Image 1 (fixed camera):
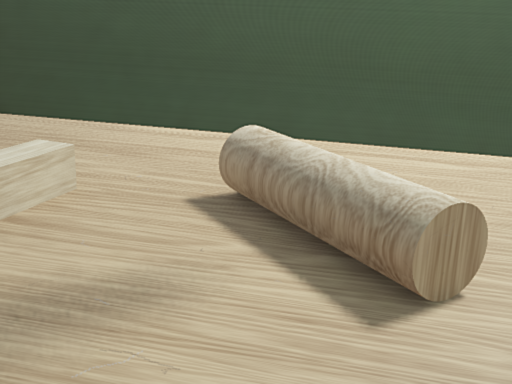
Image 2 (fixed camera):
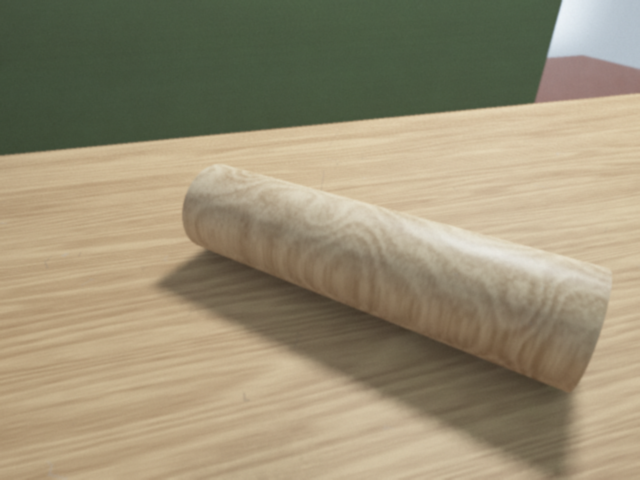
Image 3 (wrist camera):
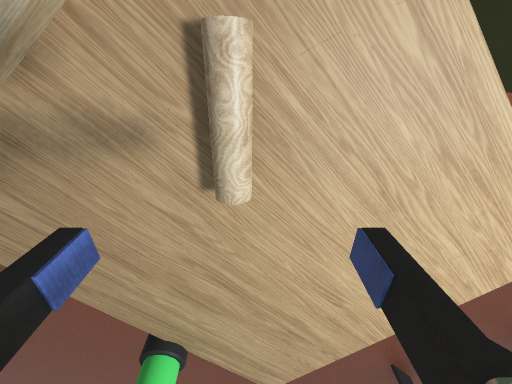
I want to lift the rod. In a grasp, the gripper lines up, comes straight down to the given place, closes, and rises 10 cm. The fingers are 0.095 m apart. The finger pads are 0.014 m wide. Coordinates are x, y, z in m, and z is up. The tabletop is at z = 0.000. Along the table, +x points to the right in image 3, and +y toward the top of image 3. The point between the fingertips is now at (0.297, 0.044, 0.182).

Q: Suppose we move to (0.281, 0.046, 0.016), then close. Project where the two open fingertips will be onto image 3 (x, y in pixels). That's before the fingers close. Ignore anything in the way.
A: (180, 130) and (274, 131)

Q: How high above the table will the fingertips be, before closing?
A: 0.016 m

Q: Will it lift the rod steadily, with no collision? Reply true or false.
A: true

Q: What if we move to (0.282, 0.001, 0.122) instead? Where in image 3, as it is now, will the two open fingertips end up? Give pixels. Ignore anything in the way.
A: (148, 232) and (285, 232)

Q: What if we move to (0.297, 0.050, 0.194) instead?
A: (63, 254) and (372, 253)

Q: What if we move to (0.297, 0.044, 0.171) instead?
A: (111, 224) and (342, 224)

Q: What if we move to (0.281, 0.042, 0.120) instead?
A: (132, 178) and (287, 178)

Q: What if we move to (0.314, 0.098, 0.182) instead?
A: (91, 78) and (463, 81)

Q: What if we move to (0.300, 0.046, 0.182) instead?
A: (103, 237) and (364, 237)
